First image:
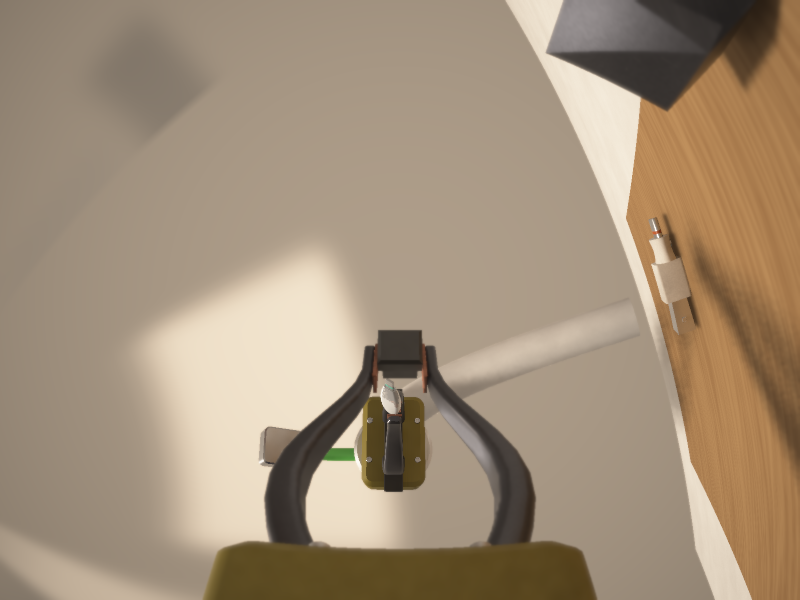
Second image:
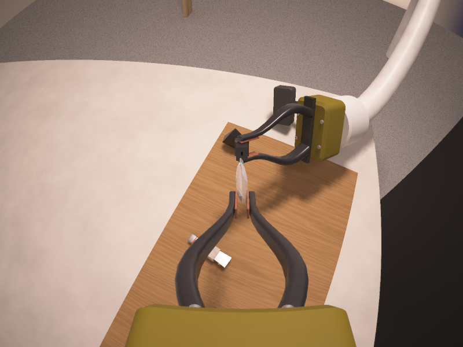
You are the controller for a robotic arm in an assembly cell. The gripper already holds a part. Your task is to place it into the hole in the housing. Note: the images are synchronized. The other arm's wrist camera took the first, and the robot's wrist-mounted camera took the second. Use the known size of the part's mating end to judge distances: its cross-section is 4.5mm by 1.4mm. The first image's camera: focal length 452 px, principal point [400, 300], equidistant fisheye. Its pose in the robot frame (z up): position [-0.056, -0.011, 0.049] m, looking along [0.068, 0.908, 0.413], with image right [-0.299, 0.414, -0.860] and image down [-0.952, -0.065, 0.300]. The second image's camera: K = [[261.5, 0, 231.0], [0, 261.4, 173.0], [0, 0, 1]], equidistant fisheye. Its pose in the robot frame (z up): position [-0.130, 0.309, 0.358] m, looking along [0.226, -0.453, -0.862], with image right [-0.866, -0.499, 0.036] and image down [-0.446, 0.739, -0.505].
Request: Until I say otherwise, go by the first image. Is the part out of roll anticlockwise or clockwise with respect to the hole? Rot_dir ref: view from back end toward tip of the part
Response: anticlockwise
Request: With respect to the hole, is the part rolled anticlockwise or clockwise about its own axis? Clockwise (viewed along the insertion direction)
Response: anticlockwise
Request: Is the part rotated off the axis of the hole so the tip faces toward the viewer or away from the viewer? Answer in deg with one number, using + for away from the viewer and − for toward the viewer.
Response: 0.4
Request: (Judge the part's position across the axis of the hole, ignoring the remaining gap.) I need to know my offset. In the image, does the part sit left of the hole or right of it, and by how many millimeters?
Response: Left of it, 5.2 mm
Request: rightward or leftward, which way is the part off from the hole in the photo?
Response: leftward
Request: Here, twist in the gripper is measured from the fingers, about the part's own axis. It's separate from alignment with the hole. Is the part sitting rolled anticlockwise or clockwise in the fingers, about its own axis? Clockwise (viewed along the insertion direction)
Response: anticlockwise
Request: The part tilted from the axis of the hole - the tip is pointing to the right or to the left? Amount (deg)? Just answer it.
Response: 0.0°
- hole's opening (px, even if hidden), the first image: [399, 365]
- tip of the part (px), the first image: [389, 380]
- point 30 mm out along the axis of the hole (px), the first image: [399, 385]
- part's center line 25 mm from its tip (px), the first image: [390, 394]
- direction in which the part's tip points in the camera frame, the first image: [0.00, -0.47, -0.88]
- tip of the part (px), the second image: [241, 159]
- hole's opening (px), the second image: [241, 154]
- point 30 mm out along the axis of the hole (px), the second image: [241, 168]
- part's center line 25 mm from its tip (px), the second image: [241, 172]
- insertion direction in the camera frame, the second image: [0.03, -0.49, 0.87]
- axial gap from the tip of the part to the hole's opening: 23.3 mm
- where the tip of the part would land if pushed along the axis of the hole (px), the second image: [241, 149]
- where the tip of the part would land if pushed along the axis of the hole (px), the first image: [388, 364]
